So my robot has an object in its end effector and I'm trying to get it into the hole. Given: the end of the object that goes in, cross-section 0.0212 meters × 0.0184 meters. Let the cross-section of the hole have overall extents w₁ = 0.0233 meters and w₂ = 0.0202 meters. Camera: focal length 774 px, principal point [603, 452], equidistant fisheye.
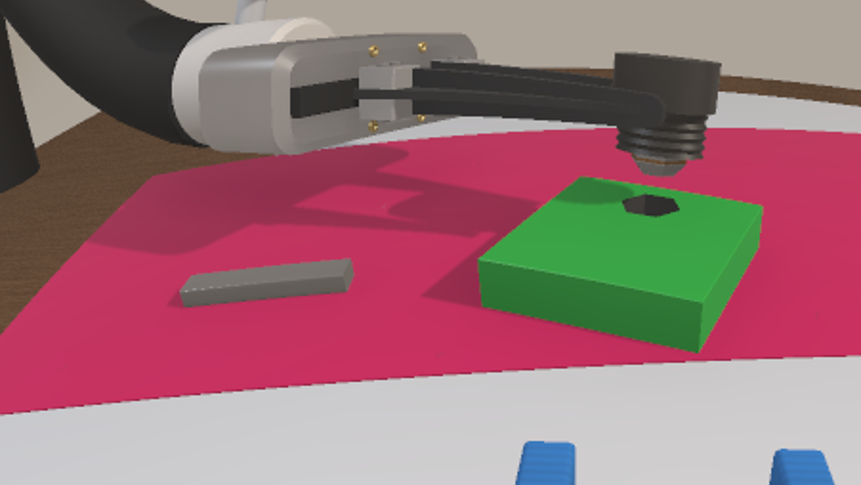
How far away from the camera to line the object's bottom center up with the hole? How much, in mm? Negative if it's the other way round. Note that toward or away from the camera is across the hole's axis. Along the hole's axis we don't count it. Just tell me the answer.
-1.4
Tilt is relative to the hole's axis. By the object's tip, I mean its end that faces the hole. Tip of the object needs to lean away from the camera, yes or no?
Yes
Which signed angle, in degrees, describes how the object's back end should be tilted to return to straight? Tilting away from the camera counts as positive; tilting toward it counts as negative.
-9°
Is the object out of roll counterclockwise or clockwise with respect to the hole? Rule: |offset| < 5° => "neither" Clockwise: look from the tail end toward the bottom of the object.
neither
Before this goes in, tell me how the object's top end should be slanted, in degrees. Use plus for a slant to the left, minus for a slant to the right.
+4°
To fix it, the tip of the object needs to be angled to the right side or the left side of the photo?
It needs to be angled to the right side.
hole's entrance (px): [650, 205]
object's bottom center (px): [657, 173]
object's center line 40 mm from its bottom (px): [667, 66]
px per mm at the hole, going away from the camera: 1.0
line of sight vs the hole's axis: 68°
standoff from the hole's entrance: 12.3 mm
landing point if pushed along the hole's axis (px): [656, 203]
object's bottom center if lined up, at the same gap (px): [651, 174]
